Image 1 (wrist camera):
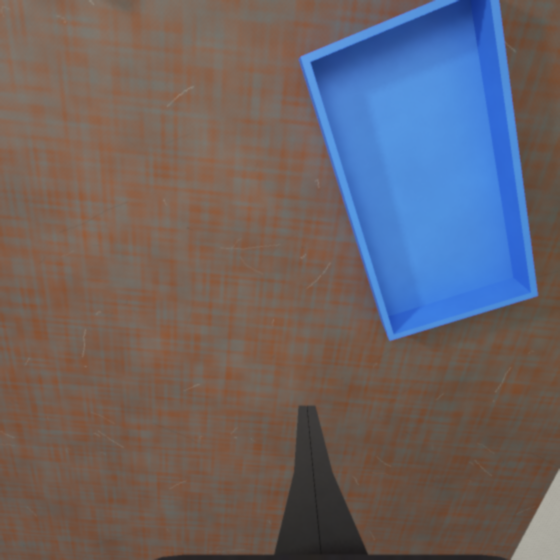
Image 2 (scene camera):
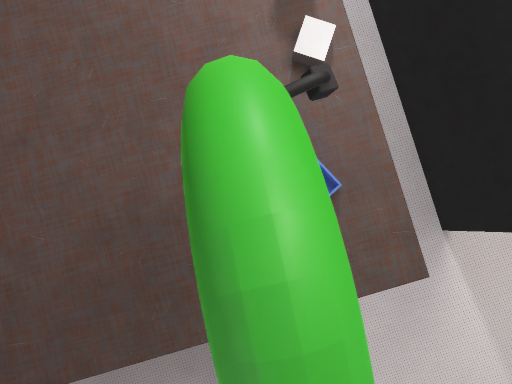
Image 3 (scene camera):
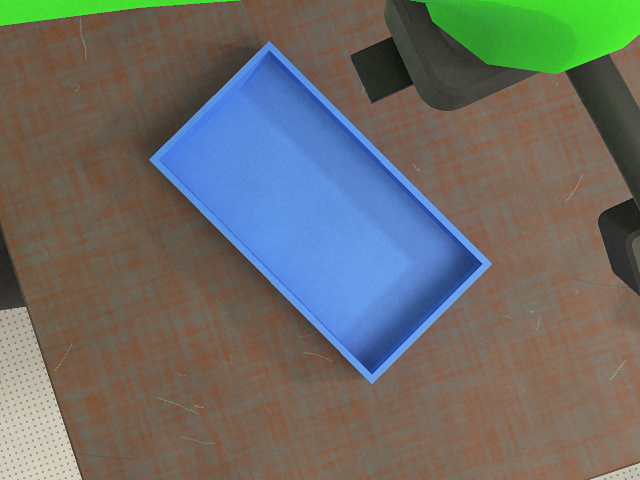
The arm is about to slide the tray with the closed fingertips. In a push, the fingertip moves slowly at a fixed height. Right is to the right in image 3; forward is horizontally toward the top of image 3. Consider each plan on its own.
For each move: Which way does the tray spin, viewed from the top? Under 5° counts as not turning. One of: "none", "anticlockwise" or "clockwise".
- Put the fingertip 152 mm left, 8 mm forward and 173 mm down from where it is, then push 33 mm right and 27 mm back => none
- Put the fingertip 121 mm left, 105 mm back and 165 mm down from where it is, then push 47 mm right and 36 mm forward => none
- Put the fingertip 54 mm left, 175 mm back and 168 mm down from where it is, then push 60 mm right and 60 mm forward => anticlockwise
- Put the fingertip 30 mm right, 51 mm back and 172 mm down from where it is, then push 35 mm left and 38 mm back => clockwise
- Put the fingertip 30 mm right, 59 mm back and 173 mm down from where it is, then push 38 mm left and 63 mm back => clockwise
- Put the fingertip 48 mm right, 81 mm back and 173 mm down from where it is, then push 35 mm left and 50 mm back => clockwise
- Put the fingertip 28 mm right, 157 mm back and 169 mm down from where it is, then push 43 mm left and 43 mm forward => none
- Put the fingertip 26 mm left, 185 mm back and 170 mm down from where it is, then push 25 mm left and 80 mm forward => none
